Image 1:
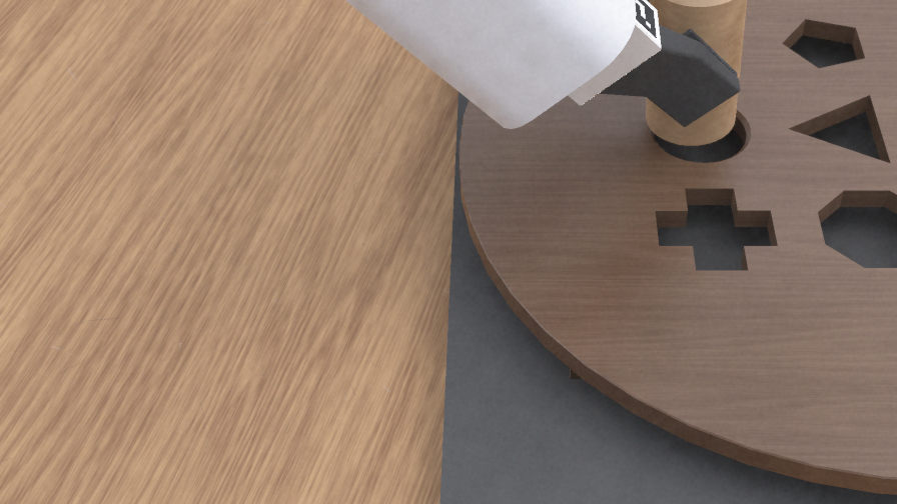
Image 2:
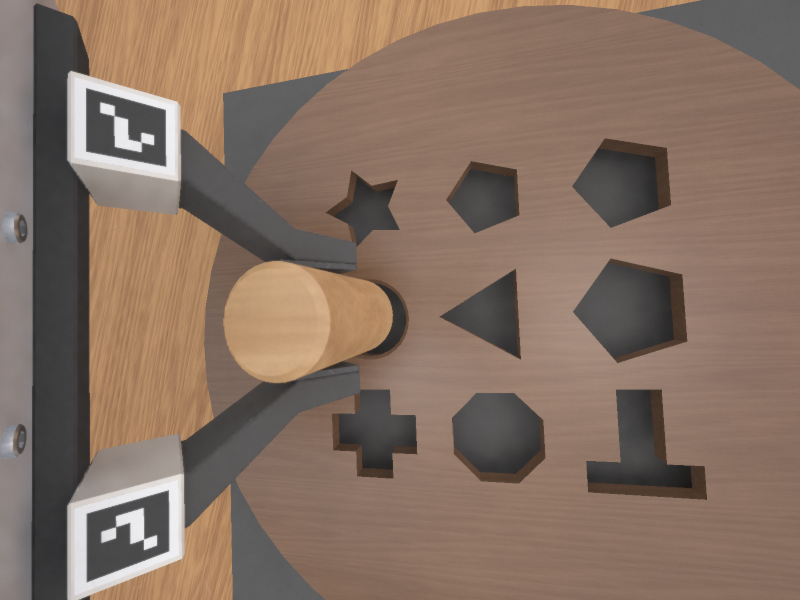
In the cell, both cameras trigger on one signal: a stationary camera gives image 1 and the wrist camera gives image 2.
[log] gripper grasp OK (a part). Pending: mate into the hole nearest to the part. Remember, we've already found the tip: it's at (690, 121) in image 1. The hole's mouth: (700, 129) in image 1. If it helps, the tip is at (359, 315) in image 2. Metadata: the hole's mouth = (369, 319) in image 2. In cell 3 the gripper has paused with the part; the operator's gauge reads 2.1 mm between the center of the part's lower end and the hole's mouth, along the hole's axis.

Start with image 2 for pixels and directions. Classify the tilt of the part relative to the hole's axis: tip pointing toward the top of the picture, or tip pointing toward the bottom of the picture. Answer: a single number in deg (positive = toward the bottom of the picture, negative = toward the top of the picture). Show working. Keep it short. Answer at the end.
Tip at (359, 315)
50 mm back along its center line: (285, 320)
If it were straight, that would be at (294, 319)
The difference has a component of 1.0 px toward the bottom of the picture
At about 4.11 px/mm, that's 1.0 / 4.11 = 0.2 mm
Its back end leans asin(0.2 / 50) = 0° that way
Answer: 0
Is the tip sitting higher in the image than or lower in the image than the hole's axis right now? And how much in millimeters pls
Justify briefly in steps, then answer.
Tip at (359, 315), hole at (369, 319)
Gap along the axis ≈ 2.1 mm
Pushed straight in, it lands at (361, 315)
Its miss has a component of 4.4 px toward the top of the picture
Scale that way ≈ 2.5 px/mm
Offset = 4.4 / 2.5 = 1.8 mm
Answer: higher, 1.8 mm
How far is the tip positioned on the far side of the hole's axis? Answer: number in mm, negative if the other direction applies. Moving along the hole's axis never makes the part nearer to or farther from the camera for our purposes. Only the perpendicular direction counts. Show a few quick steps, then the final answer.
Image 2: tip at (359, 315), hole at (369, 319)
Image 1: tip at (690, 121), hole at (700, 129)
Let g be the gap along the axis, d the offset away from image 2's camera, and s the offset downward in image 2
s ≈ -1.8 mm
In image 2 it looks 3.6 mm out along the axis: 0.29 g + 0.96 d + 0.02 s = 3.6
In image 1 it looks 2.2 mm out along the axis: 0.77 g - 0.14 d - 0.63 s = 2.2
Solving: g = 2.0 mm, d = 3.2 mm
Answer: +3.2
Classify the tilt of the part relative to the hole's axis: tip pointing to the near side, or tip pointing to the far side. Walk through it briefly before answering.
If it were straight, the part would be seen about 18° from end-on
It's seen about 21° from end-on
Its back end leans 21 - 18 = 3° to the far side, so its tip points to the near side
Answer: near side
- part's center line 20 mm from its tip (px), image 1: (693, 71)
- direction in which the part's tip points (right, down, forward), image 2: [0.24, 0.02, 0.97]
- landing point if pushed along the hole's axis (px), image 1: (689, 126)
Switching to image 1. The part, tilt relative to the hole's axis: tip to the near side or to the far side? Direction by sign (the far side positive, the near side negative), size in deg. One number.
+1
